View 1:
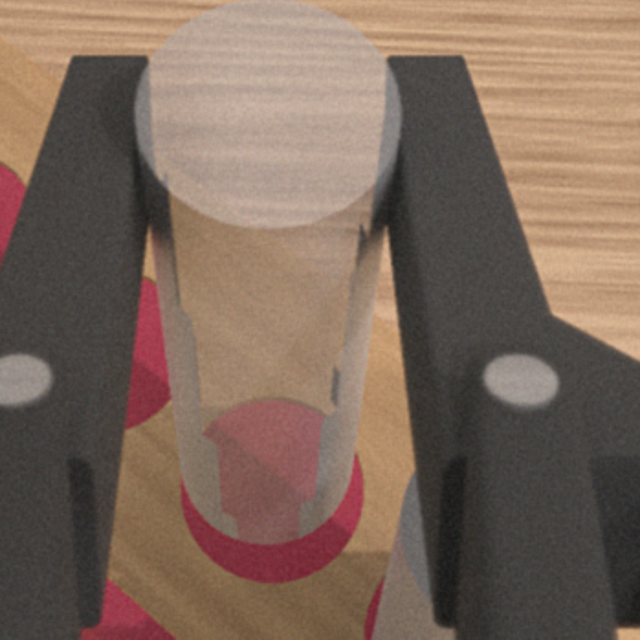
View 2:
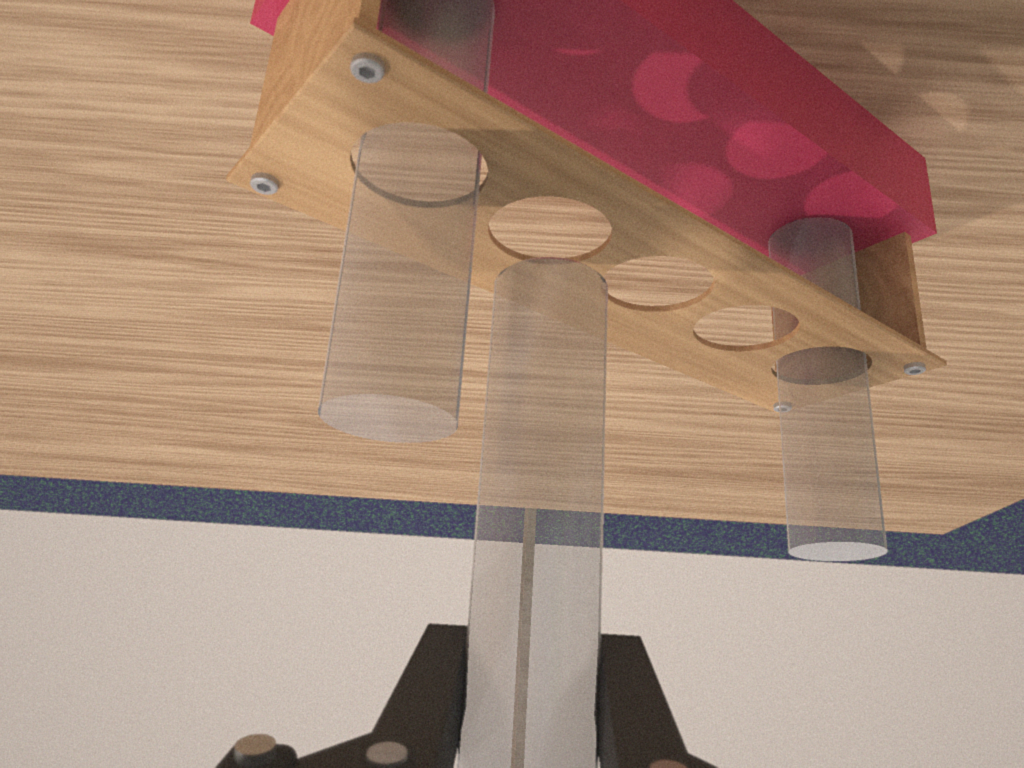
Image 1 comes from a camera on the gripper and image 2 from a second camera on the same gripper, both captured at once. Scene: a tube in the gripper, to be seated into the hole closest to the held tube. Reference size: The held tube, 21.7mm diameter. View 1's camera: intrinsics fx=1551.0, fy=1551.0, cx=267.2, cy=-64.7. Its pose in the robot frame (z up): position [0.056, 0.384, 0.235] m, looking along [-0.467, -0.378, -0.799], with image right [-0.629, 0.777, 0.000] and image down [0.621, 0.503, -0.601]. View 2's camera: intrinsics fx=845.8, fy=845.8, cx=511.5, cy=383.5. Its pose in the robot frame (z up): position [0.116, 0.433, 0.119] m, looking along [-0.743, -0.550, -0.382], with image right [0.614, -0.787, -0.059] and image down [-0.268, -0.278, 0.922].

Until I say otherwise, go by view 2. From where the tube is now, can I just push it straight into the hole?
Yes. It's lined up and straight, so slide it straight in.
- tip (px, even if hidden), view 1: (266, 458)
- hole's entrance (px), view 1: (272, 486)
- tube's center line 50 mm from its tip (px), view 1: (267, 293)
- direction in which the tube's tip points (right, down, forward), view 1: [0.00, 0.60, 0.80]
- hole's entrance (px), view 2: (549, 232)
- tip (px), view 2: (551, 283)
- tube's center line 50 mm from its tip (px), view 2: (538, 542)
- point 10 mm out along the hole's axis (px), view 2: (547, 277)
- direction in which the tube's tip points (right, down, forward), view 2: [0.06, -0.92, 0.38]
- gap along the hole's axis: 11.3 mm
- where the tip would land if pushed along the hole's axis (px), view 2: (553, 233)
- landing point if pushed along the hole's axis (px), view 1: (266, 486)
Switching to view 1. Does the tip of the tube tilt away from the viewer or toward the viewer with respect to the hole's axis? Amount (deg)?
0 deg
